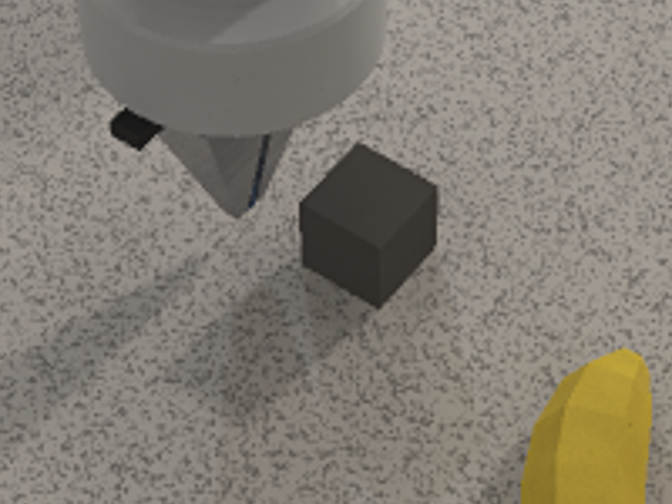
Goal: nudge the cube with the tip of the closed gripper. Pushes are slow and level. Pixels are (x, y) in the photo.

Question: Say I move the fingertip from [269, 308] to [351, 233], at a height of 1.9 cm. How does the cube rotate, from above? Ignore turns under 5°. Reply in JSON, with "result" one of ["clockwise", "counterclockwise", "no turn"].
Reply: {"result": "no turn"}
